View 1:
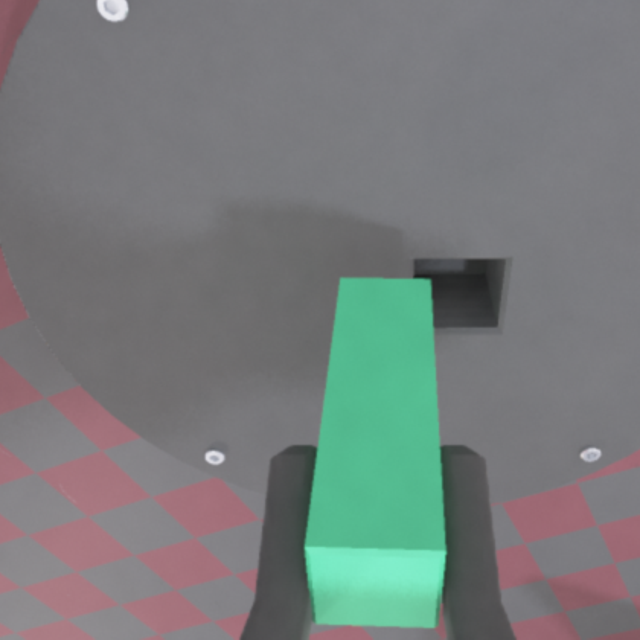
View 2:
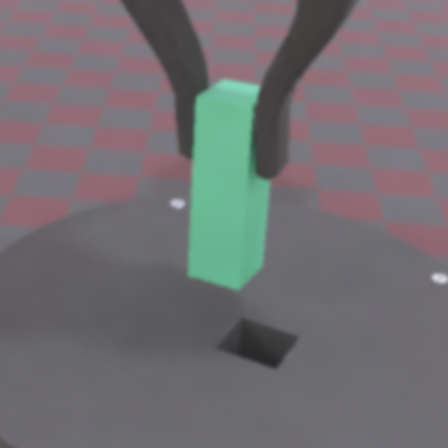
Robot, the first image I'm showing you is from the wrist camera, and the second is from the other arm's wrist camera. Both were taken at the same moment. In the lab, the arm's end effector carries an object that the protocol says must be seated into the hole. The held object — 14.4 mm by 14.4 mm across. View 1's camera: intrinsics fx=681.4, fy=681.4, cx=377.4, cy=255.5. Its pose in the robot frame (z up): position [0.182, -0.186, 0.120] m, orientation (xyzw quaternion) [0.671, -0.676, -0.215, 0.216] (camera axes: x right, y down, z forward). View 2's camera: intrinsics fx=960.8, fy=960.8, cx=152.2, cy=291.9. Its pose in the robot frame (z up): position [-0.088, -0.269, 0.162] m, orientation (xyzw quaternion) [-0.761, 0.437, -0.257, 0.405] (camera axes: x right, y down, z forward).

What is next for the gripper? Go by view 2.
Tilt the object's rear end 2° to the near side, pivoting on its tip. Move the object 10.2 mm right and 11.4 mm to the near side. Then push it straight in.

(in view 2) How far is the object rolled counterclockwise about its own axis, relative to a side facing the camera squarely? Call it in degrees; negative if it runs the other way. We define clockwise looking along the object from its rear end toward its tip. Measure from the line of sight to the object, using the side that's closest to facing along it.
-24
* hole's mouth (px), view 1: [457, 297]
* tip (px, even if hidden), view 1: [385, 311]
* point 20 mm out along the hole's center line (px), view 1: [469, 375]
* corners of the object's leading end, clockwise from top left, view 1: [344, 278], [426, 280], [423, 343], [346, 341]
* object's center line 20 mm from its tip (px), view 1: [381, 400]
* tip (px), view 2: [225, 272]
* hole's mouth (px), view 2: [258, 339]
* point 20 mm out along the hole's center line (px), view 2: [266, 273]
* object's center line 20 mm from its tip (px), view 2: [230, 202]
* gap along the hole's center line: 12.1 mm
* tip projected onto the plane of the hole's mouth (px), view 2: [221, 311]
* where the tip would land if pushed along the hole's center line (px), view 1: [384, 268]

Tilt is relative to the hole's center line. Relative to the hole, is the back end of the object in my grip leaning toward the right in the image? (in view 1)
No

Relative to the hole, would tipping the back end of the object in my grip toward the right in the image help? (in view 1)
Yes
